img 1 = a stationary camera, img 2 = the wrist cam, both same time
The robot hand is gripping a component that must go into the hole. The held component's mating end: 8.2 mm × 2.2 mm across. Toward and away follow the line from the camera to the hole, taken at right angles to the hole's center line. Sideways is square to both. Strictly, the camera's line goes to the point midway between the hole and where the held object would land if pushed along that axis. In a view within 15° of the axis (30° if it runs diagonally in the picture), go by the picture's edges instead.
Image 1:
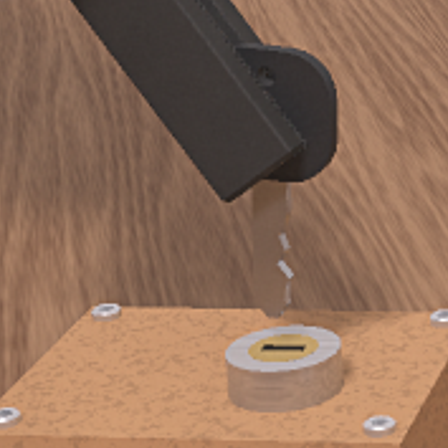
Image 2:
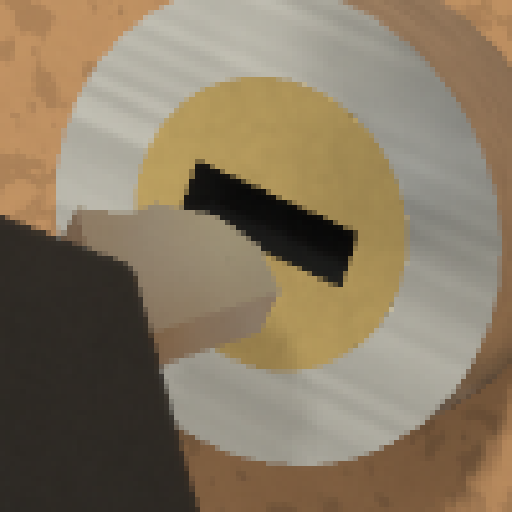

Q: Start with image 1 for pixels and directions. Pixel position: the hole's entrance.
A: x=283, y=348
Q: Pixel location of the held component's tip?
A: x=275, y=315
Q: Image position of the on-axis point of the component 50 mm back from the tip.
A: x=270, y=82
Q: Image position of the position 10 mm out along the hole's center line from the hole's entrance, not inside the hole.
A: x=280, y=302
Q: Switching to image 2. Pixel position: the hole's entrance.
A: x=268, y=222
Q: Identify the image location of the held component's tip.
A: x=228, y=250
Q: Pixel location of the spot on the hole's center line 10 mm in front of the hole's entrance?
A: x=179, y=257
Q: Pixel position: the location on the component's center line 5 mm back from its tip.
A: x=176, y=265
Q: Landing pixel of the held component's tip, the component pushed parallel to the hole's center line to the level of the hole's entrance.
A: x=290, y=226
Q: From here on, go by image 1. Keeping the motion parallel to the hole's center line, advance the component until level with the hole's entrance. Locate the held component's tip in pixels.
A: x=277, y=348
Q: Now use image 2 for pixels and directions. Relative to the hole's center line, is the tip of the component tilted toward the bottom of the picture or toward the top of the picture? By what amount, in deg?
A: down, 3°
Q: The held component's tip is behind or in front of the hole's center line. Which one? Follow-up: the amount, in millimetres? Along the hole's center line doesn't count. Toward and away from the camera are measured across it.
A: in front, 1 mm
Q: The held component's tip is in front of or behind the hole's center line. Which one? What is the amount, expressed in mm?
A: in front, 1 mm
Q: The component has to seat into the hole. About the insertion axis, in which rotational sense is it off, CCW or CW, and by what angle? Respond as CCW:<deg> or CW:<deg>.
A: CW:9
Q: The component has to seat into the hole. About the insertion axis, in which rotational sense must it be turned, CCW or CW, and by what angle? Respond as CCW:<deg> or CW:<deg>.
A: CCW:9
